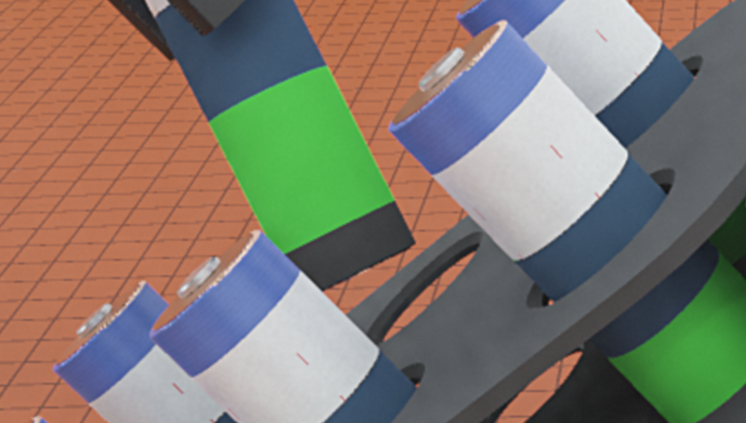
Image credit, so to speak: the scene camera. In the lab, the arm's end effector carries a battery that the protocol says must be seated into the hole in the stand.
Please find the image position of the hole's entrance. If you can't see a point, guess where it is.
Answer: [422, 289]
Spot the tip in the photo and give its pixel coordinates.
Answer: [359, 273]
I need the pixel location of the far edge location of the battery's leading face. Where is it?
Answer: [356, 274]
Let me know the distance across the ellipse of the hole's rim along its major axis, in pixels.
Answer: 146 px
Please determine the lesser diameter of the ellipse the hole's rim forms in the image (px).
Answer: 27 px
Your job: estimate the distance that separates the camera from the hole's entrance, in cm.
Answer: 29.3 cm
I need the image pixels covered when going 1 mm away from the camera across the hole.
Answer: 1.3
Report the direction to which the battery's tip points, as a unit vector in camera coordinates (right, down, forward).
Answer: [0.44, 0.89, 0.07]
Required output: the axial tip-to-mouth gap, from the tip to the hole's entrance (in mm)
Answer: 7.9 mm
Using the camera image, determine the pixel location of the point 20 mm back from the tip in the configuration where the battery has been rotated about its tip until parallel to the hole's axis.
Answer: [257, 172]
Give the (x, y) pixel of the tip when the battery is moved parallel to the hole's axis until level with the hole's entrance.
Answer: [397, 313]
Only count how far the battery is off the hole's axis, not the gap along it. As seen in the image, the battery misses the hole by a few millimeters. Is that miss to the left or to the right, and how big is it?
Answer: To the left, 4.8 mm
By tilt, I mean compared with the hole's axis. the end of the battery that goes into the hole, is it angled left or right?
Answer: left
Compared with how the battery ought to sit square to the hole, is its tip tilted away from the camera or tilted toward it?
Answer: Toward it
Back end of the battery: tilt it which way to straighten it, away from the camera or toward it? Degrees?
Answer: Toward the camera, 8.7°
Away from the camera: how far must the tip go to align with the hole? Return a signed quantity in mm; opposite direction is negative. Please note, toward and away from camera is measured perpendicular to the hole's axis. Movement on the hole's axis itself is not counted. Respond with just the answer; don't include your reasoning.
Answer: 0.0
